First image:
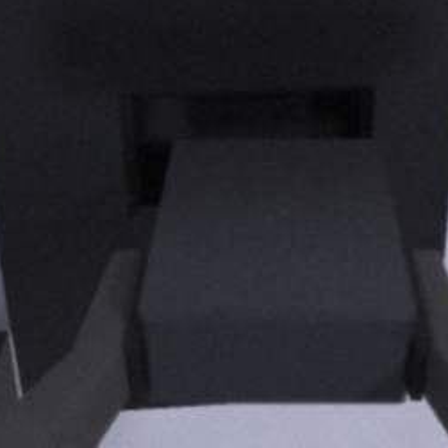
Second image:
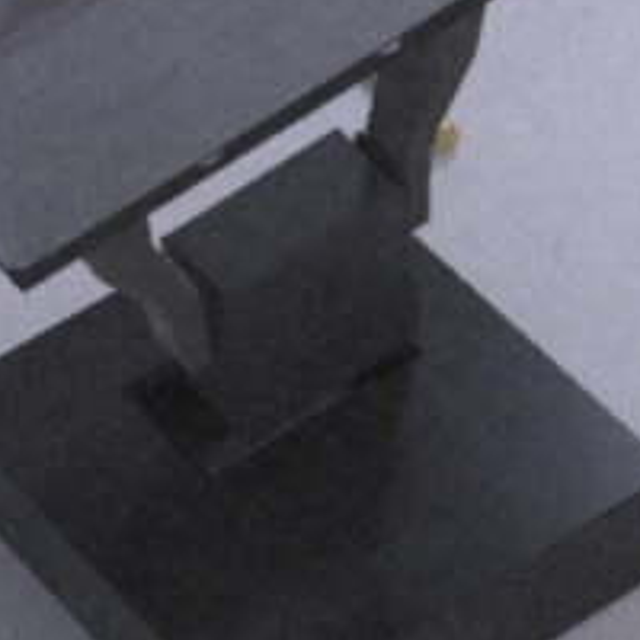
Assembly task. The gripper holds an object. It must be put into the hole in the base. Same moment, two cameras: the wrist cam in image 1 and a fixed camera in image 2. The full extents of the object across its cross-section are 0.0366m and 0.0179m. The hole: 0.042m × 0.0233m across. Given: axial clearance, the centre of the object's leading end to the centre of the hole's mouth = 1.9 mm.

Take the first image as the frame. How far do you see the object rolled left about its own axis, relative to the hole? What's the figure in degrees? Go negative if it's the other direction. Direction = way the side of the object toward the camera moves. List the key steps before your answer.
Across its leading end, its midline runs from (183, 176) to (370, 176)
Matched to the hole, that would run from (183, 176) to (370, 176)
So it's rolled about 0°
Answer: 0
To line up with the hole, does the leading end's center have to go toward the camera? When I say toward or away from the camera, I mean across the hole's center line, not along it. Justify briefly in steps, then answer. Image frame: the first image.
The first image: leading end at (276, 176), hole at (249, 155)
The second image: leading end at (305, 361), hole at (270, 370)
Let g be the gap along the axis, d the offset away from the first image's camera, and s the offset to the right in the first image
s ≈ 4.6 mm
In the first image it looks 4.2 mm out along the axis: 0.53 g + 0.85 d - 0.03 s = 4.2
In the second image it looks 0.9 mm out along the axis: 0.68 g - 0.6 d + 0.42 s = 0.9
Solving: g = 1.9 mm, d = 3.9 mm
Answer: Yes
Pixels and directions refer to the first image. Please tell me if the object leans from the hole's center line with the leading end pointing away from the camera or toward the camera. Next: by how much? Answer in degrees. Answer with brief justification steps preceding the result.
Leading end at (276, 176)
30 mm back along its center line: (276, 301)
If it were straight, that would be at (291, 290)
The difference has a component of 10.1 px away from the camera
At about 5.34 px/mm, that's 10.1 / 5.34 = 1.9 mm
Its tail end leans asin(1.9 / 30) = 4° that way, so its leading end points toward the camera
Answer: 4° toward
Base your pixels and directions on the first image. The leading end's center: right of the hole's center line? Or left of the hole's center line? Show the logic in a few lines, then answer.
Leading end at (276, 176), hole at (249, 155)
Gap along the axis ≈ 1.9 mm
Pushed straight in, it lands at (275, 170)
Its miss has a component of 24.9 px right
Scale that way ≈ 5.37 px/mm
Offset = 24.9 / 5.37 = 4.6 mm
Answer: Right
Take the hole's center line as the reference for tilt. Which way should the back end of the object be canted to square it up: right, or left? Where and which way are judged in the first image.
It should be canted right.
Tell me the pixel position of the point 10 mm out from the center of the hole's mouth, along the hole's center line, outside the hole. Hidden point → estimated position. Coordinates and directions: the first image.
(251, 186)
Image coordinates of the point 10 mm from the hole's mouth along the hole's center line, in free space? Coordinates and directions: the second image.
(265, 331)
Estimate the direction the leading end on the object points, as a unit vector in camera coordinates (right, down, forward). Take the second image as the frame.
[0.06, 0.55, 0.83]
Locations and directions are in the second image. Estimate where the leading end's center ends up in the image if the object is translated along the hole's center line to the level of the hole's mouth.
(305, 368)
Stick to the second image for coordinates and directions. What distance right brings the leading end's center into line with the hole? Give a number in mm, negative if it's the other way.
-6.0
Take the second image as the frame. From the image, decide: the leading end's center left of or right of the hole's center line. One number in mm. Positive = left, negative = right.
-6.0
